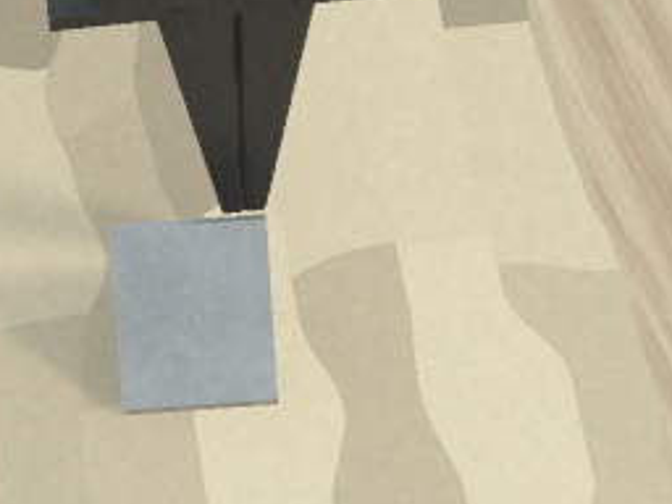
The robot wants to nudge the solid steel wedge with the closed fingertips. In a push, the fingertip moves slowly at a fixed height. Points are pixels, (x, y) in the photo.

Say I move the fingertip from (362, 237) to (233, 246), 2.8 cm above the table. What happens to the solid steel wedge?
It slides, and turns counterclockwise by about 20° (seen from above).
